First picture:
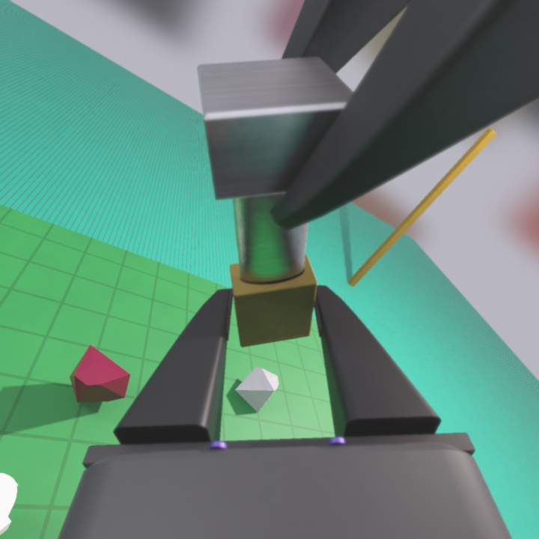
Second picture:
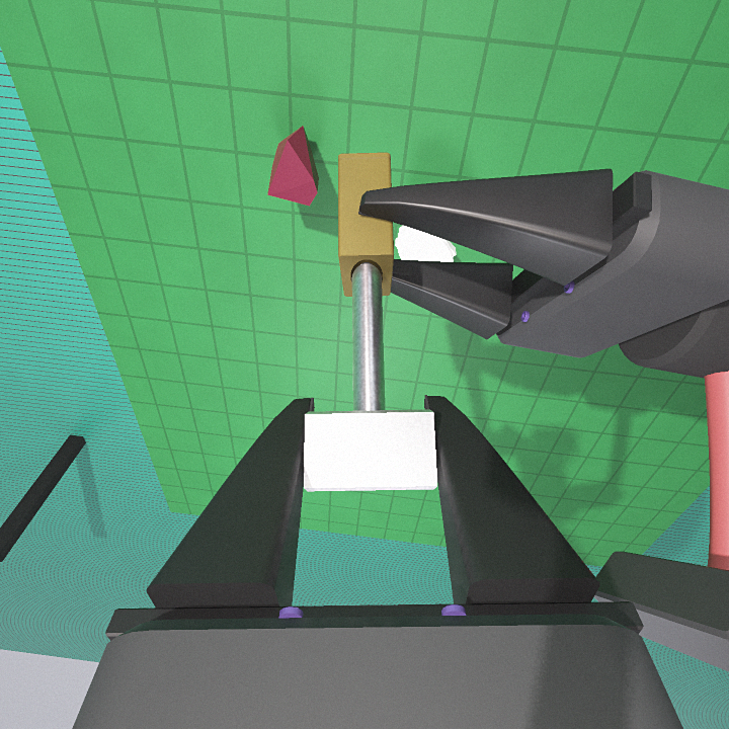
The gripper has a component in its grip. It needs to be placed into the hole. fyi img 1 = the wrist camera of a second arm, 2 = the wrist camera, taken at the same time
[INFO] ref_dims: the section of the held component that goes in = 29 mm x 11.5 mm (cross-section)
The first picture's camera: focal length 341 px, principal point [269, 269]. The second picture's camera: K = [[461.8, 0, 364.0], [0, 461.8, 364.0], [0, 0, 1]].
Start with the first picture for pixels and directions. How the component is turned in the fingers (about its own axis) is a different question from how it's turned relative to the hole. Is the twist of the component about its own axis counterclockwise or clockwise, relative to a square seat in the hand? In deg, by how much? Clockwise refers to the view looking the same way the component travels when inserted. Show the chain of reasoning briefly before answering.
Across its leading end, its midline runs from [243, 277] to [300, 269]
Square in the fingers, that would run from [243, 277] to [300, 269]
So it's rolled about 0°
Answer: 0°
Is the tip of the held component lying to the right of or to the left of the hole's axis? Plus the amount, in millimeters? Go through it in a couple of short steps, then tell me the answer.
Leading end at [272, 273], hole at [272, 273]
Gap along the axis ≈ 0.2 mm
Pushed straight in, it lands at [272, 273]
Its miss has a component of 0.0 px left
Scale that way ≈ 2.22 px/mm
Offset = 0.0 / 2.22 = 0.0 mm
Answer: 0.0 mm
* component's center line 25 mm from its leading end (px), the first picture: [272, 230]
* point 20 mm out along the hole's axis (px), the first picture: [272, 239]
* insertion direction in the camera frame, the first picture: [0.01, 0.69, 0.72]
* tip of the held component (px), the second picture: [366, 278]
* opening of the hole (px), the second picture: [366, 277]
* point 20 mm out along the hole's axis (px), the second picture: [367, 326]
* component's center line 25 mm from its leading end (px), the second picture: [367, 339]
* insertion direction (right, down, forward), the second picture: [-0.02, -0.97, 0.25]
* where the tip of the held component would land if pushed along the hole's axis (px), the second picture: [366, 277]
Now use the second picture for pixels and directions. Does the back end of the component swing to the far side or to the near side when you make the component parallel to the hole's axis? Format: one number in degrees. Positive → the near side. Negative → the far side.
0
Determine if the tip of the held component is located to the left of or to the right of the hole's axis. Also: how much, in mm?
0.0 mm
